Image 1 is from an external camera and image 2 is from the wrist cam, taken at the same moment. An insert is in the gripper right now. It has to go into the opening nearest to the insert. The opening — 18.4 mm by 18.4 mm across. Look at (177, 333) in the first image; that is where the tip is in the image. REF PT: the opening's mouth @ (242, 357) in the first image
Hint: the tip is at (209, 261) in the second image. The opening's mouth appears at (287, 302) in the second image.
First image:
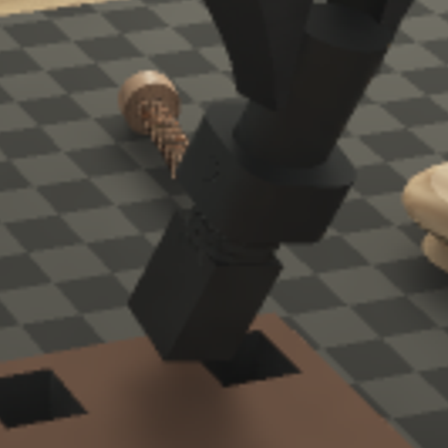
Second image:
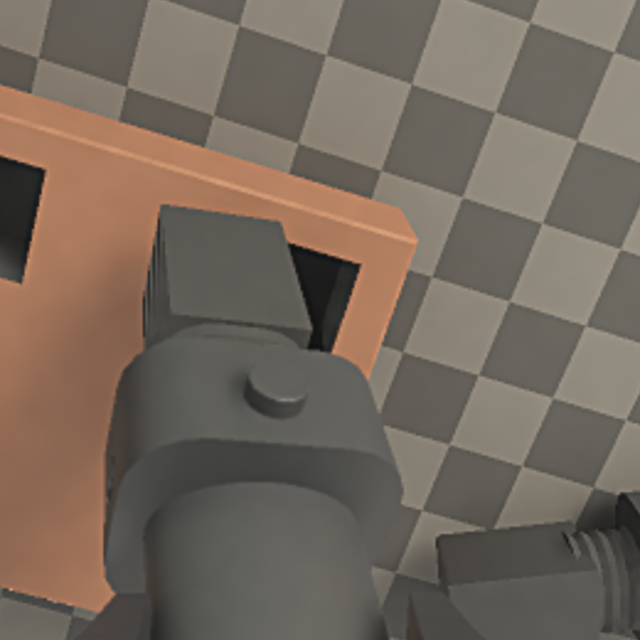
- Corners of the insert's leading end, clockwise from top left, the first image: (128, 307), (191, 306), (227, 360), (164, 362)
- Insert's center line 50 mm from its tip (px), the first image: (276, 152)
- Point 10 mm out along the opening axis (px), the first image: (245, 316)
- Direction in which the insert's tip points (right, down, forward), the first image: [-0.30, 0.81, 0.51]
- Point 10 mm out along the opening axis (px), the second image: (286, 322)
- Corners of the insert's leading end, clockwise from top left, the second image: (163, 203), (276, 220), (251, 312), (144, 300)
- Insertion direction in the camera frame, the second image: [0.00, -0.34, 0.94]
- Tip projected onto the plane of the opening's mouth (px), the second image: (212, 251)
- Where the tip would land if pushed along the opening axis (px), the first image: (176, 357)
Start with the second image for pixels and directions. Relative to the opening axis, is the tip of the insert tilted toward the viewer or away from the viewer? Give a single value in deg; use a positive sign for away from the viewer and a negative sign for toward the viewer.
-17
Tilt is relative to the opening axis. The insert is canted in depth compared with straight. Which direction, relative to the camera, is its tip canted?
Toward the camera
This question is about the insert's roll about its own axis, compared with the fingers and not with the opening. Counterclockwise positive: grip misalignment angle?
-14°
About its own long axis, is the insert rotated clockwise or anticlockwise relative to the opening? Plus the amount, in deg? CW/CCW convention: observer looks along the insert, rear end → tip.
Anticlockwise, 4 degrees
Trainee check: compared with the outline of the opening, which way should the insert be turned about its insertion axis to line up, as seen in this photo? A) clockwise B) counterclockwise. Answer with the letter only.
A
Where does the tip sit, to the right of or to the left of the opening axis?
Left
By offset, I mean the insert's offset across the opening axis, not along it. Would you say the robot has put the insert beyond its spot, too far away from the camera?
No
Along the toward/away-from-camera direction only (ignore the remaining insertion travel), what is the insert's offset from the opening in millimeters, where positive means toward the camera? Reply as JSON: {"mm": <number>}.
{"mm": 5.9}
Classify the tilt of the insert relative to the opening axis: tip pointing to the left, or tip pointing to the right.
Left
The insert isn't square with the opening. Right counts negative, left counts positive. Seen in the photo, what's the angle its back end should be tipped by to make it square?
12°
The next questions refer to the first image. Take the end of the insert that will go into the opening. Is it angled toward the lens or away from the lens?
Away from the lens
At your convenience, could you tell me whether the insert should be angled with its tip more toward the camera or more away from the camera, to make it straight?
Toward
